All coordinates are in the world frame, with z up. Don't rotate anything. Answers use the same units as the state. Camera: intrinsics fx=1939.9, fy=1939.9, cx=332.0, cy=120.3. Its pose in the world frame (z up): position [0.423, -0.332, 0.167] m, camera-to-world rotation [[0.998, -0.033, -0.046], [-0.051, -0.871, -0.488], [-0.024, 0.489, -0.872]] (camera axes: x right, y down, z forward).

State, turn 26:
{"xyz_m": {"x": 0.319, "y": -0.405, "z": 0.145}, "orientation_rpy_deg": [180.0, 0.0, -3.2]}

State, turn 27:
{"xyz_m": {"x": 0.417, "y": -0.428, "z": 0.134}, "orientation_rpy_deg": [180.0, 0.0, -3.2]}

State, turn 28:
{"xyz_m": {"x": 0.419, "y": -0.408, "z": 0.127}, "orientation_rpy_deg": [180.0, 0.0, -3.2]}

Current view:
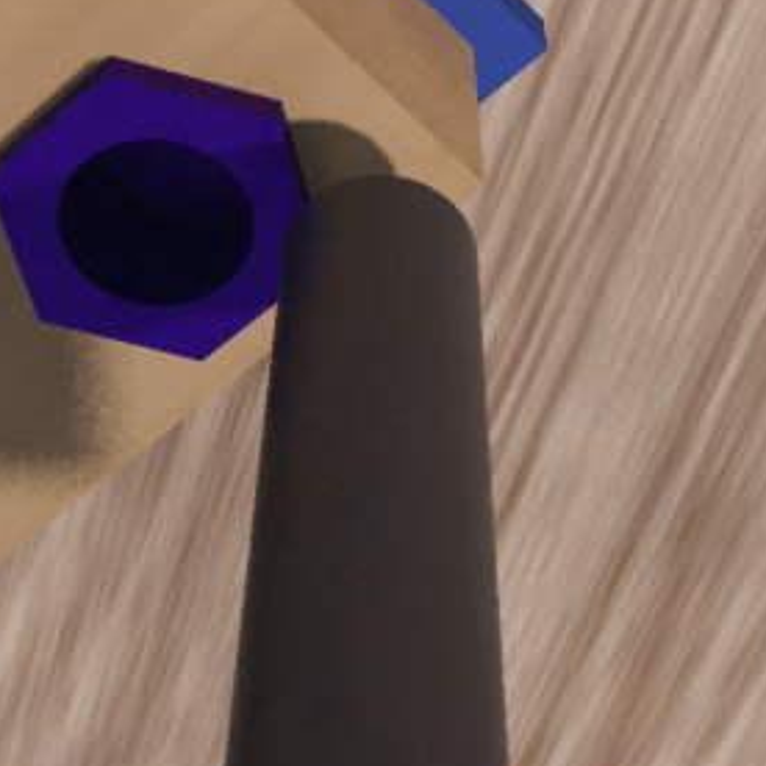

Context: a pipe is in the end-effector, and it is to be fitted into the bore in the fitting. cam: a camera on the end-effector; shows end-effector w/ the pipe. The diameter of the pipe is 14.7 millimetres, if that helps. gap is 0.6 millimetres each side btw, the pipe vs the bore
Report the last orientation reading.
[180.0, 0.0, -3.2]

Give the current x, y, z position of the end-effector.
{"x": 0.419, "y": -0.408, "z": 0.127}

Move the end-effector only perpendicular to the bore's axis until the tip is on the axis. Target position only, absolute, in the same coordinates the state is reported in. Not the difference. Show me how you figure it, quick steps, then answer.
Now at {"x": 0.419, "y": -0.408, "z": 0.127}
Move by {"x": -0.018, "y": -0.002, "z": 0.000}
x: 0.419 - 0.018 = 0.401
y: -0.408 - 0.002 = -0.410
z: 0.127 + 0.000 = 0.127
=> {"x": 0.401, "y": -0.410, "z": 0.127}

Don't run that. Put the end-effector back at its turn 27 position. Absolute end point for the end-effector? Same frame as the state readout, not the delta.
{"x": 0.417, "y": -0.428, "z": 0.134}
